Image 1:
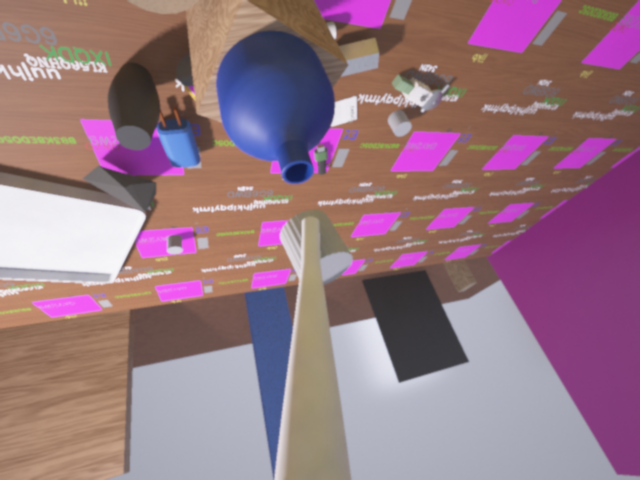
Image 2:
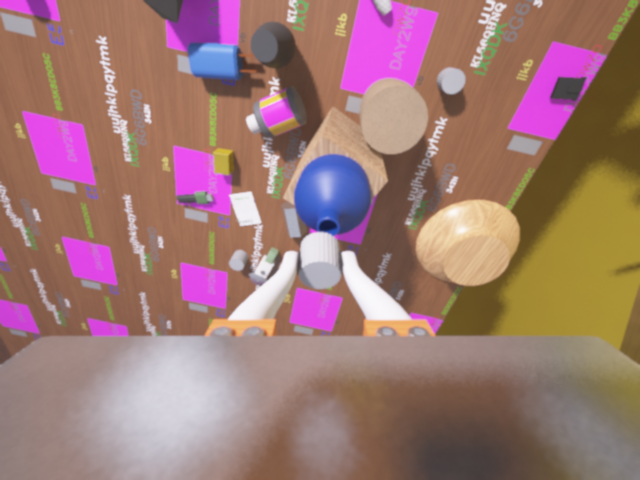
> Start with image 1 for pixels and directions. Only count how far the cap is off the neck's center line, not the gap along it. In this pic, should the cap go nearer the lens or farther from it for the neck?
Nearer
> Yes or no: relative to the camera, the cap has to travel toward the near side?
Yes
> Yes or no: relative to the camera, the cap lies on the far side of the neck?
Yes
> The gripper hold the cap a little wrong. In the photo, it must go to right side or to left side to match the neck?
Right side
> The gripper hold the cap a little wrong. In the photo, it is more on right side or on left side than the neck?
Left side
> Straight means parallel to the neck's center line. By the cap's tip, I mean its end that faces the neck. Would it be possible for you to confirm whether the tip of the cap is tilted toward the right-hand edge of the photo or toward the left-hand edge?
It is tilted toward the left-hand edge.
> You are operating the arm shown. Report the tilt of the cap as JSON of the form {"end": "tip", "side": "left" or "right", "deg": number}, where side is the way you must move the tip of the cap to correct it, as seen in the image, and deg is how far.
{"end": "tip", "side": "right", "deg": 10}
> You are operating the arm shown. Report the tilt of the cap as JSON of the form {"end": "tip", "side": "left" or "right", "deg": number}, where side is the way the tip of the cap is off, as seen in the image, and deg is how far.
{"end": "tip", "side": "left", "deg": 10}
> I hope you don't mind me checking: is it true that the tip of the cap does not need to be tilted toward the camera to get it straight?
No
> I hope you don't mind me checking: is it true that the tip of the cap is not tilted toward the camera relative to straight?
Yes
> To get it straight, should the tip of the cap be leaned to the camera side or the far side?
Lean it 4° to the camera side.
